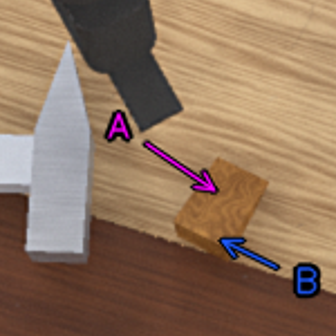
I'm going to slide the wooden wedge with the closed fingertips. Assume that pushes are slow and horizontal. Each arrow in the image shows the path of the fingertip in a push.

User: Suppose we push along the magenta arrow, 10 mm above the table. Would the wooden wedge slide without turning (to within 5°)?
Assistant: No.
